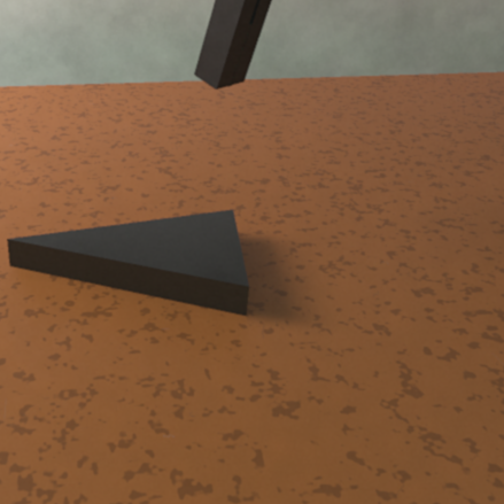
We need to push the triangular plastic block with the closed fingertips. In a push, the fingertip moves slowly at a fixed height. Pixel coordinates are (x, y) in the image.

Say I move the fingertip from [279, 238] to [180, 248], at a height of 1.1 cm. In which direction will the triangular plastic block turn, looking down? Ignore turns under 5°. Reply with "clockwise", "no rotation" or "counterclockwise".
no rotation
